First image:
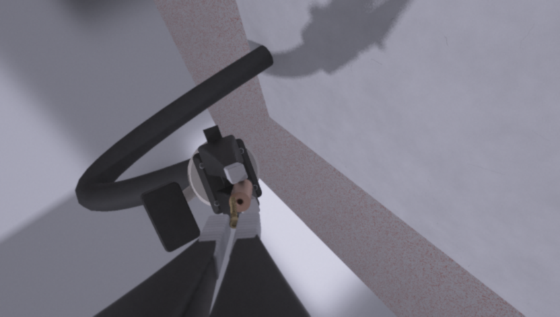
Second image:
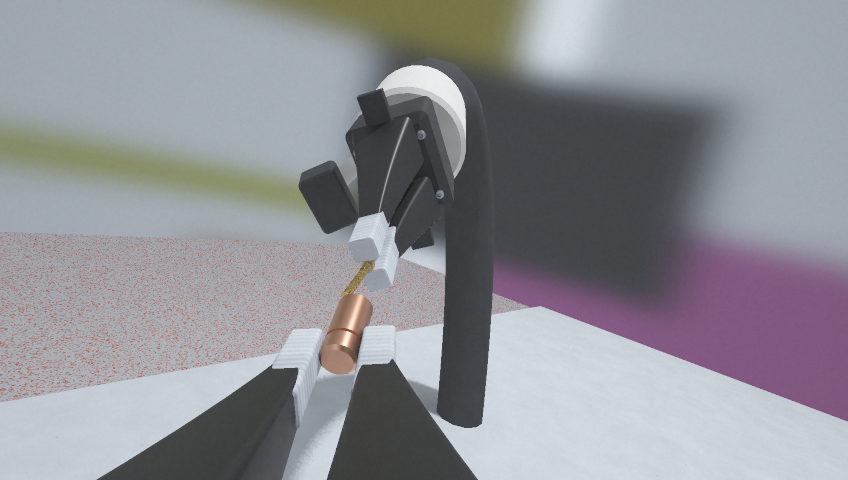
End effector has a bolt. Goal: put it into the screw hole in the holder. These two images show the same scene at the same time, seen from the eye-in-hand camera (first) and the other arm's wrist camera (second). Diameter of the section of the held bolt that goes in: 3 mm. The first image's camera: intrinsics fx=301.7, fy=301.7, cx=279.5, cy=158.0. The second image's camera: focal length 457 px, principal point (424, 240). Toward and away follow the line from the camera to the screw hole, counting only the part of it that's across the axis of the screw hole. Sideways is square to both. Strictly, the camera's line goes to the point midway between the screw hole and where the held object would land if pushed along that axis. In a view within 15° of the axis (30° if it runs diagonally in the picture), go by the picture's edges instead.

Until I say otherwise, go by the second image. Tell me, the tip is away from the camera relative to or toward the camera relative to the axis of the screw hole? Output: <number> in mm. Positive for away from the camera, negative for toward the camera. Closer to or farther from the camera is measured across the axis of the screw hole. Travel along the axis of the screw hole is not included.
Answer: 0
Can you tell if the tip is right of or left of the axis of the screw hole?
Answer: left
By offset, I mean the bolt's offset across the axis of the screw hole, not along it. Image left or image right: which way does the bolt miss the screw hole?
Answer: Image left
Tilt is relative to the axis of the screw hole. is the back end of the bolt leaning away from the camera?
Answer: yes
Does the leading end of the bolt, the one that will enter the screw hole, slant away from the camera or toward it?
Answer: toward
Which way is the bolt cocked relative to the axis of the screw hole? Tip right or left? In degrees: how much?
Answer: left, 9.1°
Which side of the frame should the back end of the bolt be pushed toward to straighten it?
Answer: Left
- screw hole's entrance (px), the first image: (239, 202)
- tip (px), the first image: (232, 199)
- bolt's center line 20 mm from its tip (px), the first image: (234, 219)
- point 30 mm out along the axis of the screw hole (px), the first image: (233, 229)
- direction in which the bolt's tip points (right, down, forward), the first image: [-0.18, -0.33, 0.93]
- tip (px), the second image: (345, 296)
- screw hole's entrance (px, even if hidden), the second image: (355, 307)
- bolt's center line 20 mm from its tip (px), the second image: (365, 268)
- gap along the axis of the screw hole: 3 mm
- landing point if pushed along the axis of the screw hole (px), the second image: (343, 302)
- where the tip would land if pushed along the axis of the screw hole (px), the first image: (233, 197)
